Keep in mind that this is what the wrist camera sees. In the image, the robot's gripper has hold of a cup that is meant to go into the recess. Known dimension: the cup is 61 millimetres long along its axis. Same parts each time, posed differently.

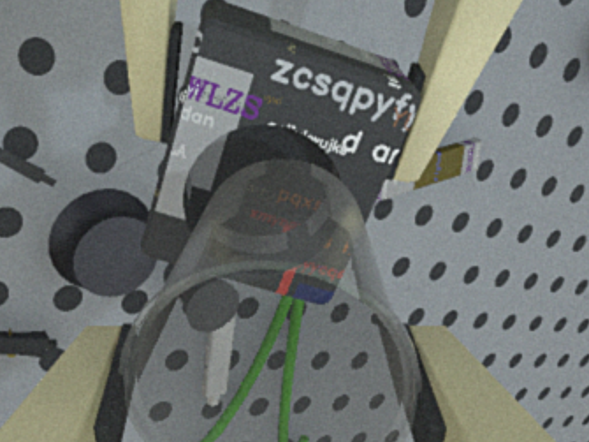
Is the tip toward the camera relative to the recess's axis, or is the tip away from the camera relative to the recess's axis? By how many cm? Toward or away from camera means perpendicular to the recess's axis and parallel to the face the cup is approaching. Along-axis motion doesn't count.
Away, 0.2 cm

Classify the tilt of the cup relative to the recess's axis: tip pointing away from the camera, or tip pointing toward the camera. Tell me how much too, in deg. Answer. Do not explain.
Away, 1°

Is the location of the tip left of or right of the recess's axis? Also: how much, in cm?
Right, 0.4 cm
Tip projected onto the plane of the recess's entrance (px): (279, 209)
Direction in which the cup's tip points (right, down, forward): [0.09, -0.53, 0.85]

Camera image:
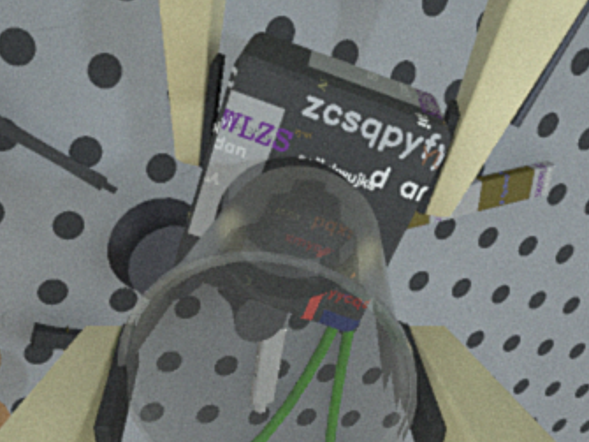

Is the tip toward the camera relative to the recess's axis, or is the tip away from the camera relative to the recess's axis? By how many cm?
Toward, 0.5 cm

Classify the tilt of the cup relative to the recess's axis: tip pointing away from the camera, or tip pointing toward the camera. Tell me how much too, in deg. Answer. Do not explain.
Away, 3°

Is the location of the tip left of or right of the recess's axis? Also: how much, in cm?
Right, 0.2 cm
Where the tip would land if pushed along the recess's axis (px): (303, 215)
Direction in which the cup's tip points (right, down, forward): [0.17, -0.48, 0.86]

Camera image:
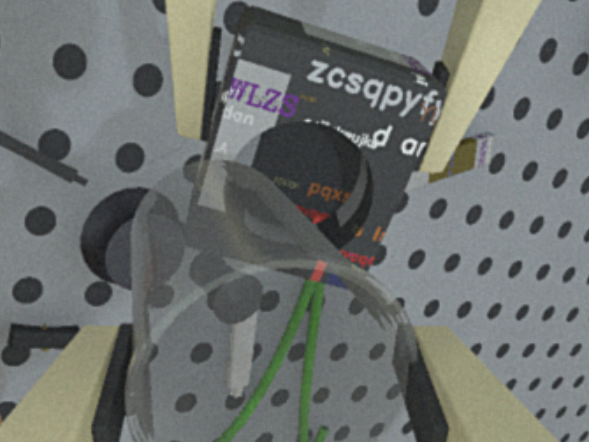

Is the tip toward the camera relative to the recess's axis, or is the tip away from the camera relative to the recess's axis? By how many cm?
Toward, 0.3 cm

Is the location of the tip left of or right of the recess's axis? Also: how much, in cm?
Left, 2.3 cm
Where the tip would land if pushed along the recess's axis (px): (217, 190)
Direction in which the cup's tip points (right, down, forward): [-0.21, -0.52, 0.83]

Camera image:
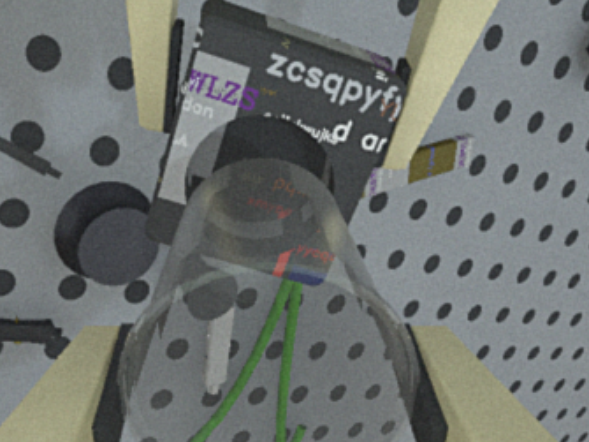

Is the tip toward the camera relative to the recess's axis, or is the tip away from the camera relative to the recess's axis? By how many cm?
0.0 cm

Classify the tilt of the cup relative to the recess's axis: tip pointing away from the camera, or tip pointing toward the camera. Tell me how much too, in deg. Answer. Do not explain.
0°

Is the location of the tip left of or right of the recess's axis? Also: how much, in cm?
0.0 cm
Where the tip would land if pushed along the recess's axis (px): (259, 190)
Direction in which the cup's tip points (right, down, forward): [0.00, -0.53, 0.85]

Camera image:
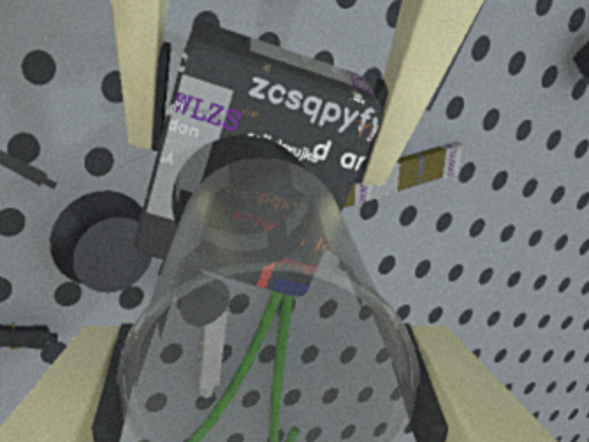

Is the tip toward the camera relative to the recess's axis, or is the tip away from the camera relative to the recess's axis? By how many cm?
Toward, 0.7 cm

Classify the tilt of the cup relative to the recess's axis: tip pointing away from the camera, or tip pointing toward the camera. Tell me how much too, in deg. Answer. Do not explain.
0°

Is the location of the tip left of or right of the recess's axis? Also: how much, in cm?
Right, 0.5 cm
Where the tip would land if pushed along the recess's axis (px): (258, 183)
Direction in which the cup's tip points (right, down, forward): [0.00, -0.53, 0.85]

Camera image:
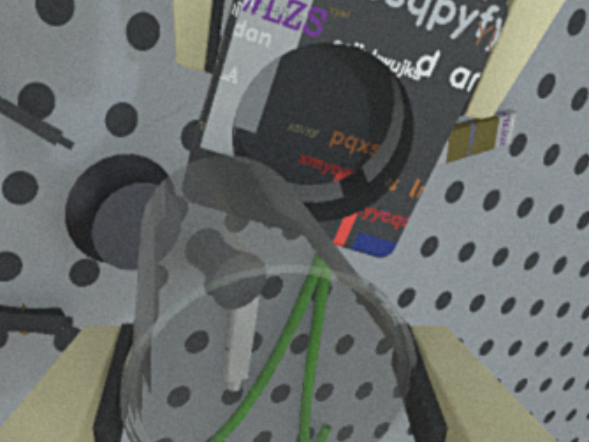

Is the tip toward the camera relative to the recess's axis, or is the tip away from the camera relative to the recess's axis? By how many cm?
Away, 1.9 cm

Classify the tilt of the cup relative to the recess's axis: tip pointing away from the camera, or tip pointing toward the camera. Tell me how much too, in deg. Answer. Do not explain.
Toward, 2°

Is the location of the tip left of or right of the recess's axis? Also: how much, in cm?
Left, 2.5 cm
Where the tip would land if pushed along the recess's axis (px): (223, 223)
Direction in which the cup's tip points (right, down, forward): [-0.16, -0.54, 0.82]

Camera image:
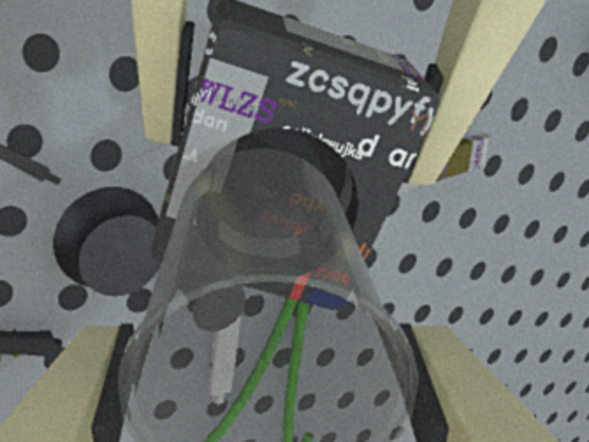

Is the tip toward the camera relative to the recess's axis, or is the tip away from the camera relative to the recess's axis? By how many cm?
Toward, 0.1 cm

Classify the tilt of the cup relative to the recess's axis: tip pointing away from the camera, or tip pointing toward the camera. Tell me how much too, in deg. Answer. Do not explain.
Toward, 3°

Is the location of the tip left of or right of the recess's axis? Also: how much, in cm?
Left, 0.4 cm
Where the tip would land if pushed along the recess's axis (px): (258, 205)
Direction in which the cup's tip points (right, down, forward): [0.00, -0.58, 0.81]

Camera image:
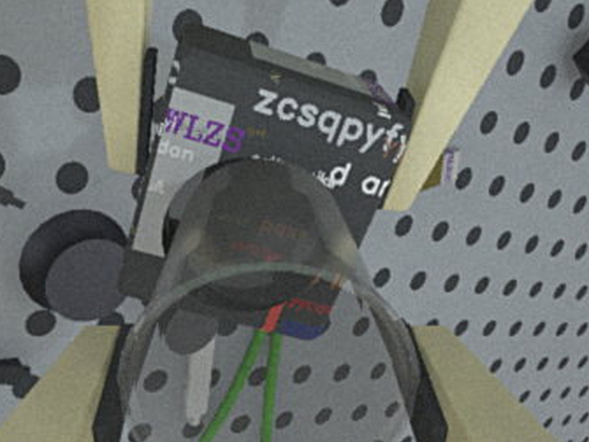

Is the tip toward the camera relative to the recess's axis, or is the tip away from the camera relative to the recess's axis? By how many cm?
Toward, 0.2 cm

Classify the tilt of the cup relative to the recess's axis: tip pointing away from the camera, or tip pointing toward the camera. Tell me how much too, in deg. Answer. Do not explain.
0°

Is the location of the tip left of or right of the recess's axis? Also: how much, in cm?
Right, 0.4 cm
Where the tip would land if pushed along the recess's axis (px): (260, 231)
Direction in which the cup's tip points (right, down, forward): [0.00, -0.53, 0.85]
